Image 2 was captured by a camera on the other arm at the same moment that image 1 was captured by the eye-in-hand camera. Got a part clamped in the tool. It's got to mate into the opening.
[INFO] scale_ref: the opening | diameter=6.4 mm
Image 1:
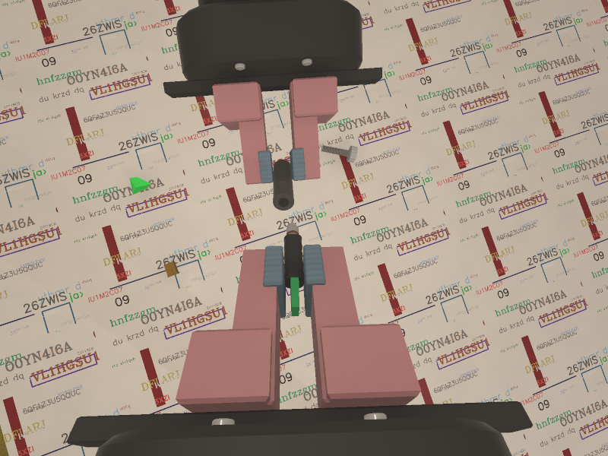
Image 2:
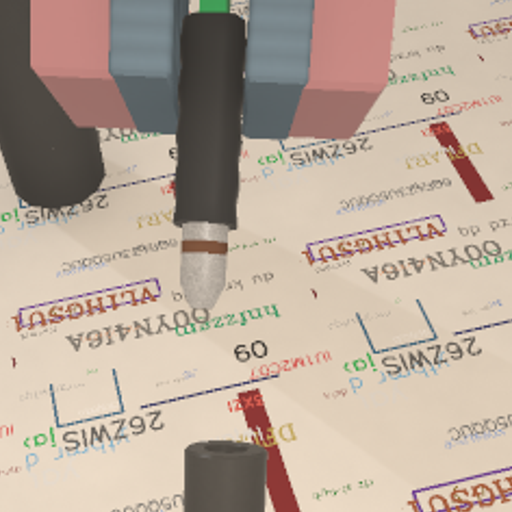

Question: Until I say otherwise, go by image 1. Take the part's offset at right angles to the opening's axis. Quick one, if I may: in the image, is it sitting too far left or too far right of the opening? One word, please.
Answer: right
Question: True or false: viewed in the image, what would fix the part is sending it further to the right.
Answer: False
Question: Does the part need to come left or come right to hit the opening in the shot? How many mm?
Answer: Left, 4 mm
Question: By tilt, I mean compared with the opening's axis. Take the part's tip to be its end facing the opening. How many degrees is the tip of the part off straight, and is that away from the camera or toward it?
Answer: 2.3°, toward the camera
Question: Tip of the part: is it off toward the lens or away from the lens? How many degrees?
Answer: Toward the lens, 2.3°
